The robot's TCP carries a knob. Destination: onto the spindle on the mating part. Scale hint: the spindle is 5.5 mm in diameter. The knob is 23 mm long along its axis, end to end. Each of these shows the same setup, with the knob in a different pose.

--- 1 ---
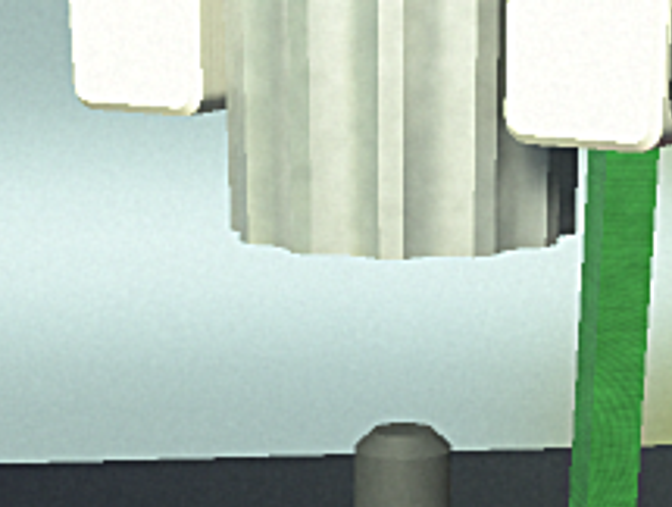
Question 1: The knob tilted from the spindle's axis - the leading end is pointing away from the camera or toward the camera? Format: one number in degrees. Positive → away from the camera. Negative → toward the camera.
0

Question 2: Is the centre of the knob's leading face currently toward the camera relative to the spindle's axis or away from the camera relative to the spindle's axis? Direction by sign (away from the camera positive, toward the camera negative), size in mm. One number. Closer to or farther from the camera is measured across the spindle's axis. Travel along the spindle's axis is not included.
0.0

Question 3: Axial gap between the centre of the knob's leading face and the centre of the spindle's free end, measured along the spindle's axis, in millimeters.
10.8 mm

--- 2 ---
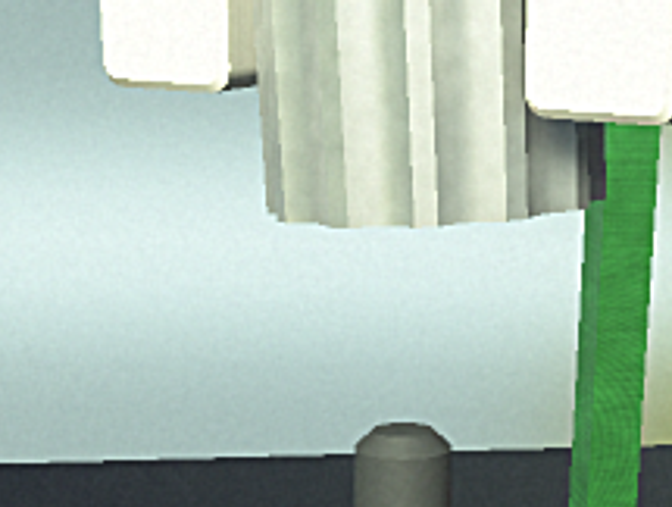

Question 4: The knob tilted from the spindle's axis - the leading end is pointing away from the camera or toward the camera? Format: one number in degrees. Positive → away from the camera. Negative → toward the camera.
-2

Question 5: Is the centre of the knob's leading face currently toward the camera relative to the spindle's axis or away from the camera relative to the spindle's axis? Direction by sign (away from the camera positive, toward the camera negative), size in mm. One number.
3.2

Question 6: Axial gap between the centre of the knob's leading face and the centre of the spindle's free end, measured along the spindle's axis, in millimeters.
11.6 mm

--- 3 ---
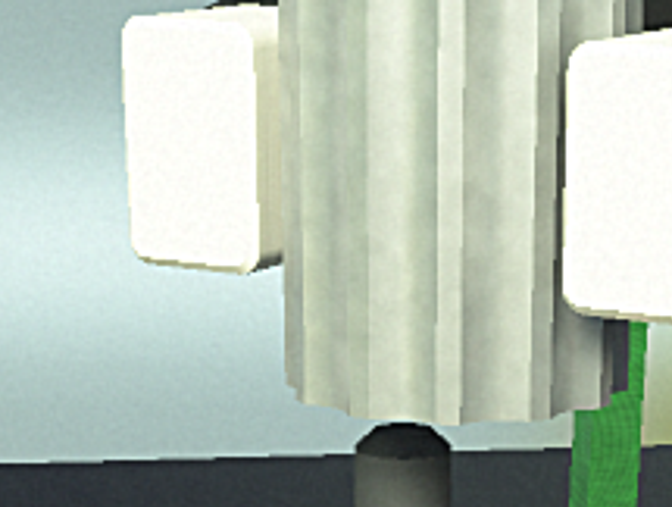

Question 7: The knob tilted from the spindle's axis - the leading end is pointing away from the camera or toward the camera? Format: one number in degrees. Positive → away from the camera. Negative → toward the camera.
0

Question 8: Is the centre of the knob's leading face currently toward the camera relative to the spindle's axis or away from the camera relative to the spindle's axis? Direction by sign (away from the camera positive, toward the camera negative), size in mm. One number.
-2.0

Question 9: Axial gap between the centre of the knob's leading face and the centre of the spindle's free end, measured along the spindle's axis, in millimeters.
2.9 mm
